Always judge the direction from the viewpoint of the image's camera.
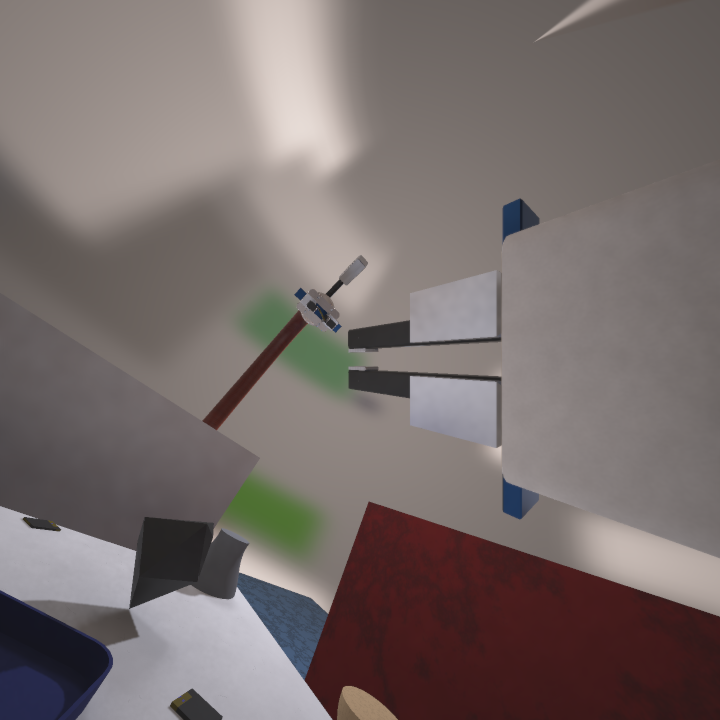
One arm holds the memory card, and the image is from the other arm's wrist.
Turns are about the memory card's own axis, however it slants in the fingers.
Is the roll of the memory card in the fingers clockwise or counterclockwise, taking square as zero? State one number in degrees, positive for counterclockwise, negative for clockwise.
-21.5
